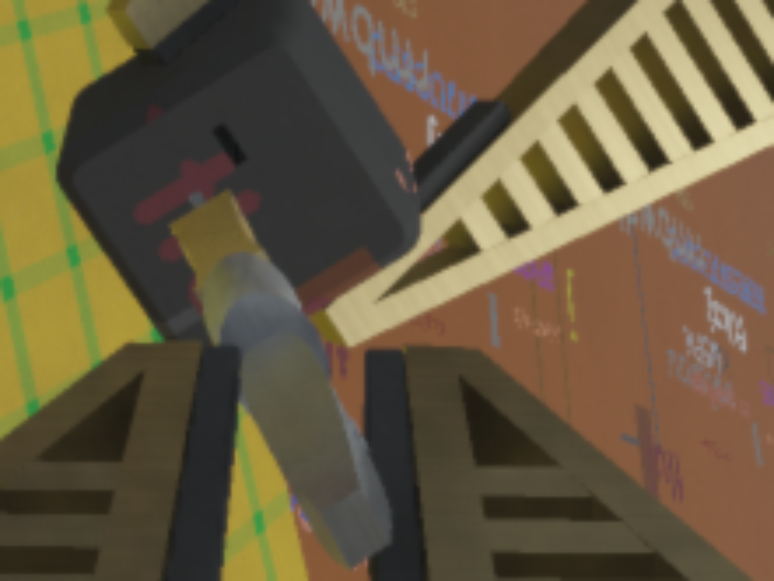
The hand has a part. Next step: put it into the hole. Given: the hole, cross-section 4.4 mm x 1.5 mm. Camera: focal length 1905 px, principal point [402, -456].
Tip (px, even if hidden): [204, 213]
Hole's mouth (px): [229, 144]
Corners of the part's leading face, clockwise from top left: [190, 198], [199, 192], [218, 228], [209, 233]
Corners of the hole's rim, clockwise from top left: [210, 130], [223, 122], [248, 159], [235, 167]
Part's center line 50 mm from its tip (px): [288, 389]
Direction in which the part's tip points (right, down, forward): [-0.20, 0.13, 0.97]
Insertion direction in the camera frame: [-0.08, -0.10, 0.99]
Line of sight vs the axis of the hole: 23°
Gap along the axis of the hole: 20 mm
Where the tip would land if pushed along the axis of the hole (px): [210, 120]

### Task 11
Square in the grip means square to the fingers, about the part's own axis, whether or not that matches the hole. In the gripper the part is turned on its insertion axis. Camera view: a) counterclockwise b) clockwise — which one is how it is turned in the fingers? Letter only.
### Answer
a

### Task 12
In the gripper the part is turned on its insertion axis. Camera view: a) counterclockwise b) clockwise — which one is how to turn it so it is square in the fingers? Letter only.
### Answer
b

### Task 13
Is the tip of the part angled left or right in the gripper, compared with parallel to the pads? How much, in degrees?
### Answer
Left, 9°

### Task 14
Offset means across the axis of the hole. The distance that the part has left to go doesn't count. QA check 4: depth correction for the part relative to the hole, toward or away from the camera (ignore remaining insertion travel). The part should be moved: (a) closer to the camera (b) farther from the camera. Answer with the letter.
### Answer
b

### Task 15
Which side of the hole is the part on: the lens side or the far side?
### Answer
the lens side

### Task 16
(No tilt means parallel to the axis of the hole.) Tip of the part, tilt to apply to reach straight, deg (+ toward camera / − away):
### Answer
13°

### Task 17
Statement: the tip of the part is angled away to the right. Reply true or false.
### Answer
false

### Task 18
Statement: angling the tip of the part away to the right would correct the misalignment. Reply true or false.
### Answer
true
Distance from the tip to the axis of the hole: 3 mm
